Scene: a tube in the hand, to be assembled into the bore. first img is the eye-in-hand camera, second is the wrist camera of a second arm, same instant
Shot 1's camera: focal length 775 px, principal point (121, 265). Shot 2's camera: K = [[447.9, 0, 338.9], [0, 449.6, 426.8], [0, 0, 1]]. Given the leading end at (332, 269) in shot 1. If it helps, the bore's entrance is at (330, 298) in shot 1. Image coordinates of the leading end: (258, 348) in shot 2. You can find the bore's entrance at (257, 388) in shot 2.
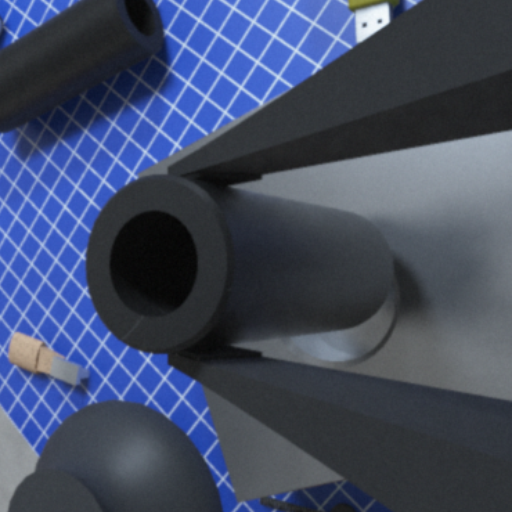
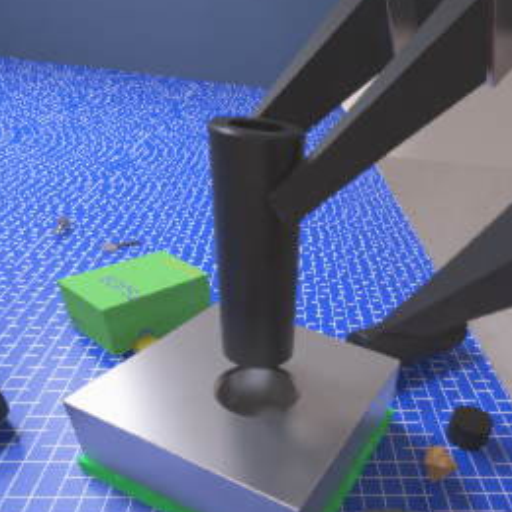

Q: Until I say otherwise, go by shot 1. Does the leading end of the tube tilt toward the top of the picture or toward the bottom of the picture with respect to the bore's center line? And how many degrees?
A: 0°
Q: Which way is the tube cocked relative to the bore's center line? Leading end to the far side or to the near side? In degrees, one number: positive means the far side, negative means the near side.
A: 1
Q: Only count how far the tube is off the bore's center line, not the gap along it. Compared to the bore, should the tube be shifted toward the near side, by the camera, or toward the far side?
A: Toward the far side, 7.6 mm.
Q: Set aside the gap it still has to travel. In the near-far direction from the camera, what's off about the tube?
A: It's too near the camera.
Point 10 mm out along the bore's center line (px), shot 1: (316, 299)
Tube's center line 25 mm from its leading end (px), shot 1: (296, 268)
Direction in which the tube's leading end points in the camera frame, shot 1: [0.60, 0.02, 0.80]
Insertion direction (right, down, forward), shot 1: [0.61, 0.01, 0.79]
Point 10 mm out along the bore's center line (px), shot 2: (257, 371)
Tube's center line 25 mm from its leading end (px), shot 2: (258, 300)
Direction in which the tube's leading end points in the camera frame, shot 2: [-0.12, 0.74, 0.66]
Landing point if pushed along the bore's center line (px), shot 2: (258, 374)
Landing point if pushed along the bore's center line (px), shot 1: (353, 270)
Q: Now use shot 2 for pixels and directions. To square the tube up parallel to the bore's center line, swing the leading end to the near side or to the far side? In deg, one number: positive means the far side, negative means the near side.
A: 1
